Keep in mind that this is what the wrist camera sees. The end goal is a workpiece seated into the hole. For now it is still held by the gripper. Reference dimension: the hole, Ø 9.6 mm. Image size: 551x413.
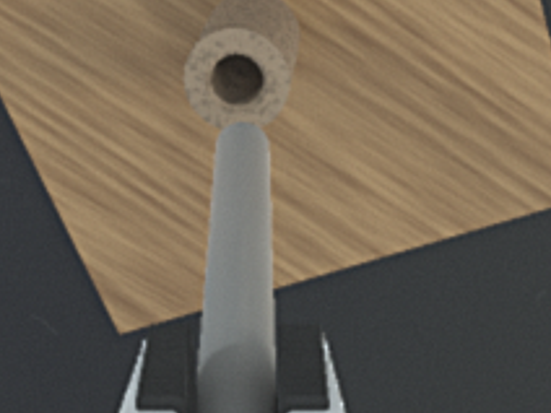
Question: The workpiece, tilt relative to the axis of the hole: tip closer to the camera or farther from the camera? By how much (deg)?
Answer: closer, 0.7°
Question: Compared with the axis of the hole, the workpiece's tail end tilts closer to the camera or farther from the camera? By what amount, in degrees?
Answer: farther, 0.7°
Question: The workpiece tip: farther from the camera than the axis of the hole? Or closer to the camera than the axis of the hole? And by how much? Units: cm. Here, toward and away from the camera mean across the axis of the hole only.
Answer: farther, 0.7 cm
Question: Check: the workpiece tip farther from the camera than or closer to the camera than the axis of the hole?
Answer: farther
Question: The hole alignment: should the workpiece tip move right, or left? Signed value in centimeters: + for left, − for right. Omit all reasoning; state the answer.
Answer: 0.5
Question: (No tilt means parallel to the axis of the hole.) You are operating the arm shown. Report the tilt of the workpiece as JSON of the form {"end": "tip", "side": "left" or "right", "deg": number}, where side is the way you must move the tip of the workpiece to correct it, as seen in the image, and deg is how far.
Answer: {"end": "tip", "side": "right", "deg": 6.1}
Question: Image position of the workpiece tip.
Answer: (242, 147)
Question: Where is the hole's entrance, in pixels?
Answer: (236, 81)
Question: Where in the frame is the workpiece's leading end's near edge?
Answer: (250, 123)
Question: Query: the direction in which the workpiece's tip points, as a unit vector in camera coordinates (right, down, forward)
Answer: [0.00, -0.53, 0.85]
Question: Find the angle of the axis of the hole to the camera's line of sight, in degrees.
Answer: 18.6°
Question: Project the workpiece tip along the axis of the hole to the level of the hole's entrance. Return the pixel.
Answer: (248, 126)
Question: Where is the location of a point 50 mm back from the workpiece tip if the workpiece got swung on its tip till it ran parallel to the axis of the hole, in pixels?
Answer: (202, 281)
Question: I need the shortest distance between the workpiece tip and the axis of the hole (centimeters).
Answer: 0.9 cm
